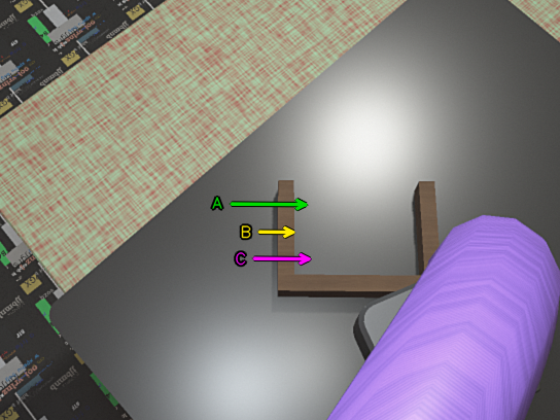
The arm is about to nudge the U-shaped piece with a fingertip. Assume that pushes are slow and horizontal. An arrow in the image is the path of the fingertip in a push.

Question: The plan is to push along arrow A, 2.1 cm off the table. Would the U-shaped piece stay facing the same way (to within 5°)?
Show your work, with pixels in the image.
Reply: The push goes from (231, 203) to (305, 204).
In the image, it goes mostly right.
The center of mass is at (357, 255).
The push's line passes above the center of mass.
Pushing right, above the center of mass, turns it clockwise.
Answer: No
